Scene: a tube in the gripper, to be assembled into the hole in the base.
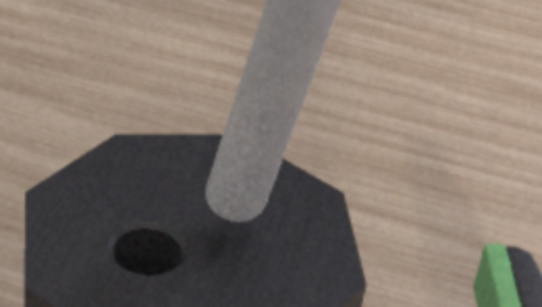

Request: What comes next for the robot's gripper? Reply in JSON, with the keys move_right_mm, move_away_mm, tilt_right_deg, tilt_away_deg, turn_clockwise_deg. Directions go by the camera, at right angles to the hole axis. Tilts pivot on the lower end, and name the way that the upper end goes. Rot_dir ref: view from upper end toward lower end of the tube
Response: {"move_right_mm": -11.0, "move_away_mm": -6.5, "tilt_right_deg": -8, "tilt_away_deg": 5, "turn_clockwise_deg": 0}
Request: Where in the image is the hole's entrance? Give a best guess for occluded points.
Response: [147, 247]
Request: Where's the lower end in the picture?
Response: [233, 200]
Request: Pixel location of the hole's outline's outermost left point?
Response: [113, 244]
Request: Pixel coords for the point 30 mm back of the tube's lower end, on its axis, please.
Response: [293, 30]
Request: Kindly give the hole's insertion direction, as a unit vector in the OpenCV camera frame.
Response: [-0.05, 0.73, 0.69]
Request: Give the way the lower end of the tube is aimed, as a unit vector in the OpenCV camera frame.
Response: [-0.18, 0.65, 0.74]
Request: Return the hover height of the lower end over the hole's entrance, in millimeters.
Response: 4 mm
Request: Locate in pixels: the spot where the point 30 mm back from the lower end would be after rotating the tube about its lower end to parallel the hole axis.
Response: [257, 12]
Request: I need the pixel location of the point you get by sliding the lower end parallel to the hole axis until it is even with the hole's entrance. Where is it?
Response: [230, 223]
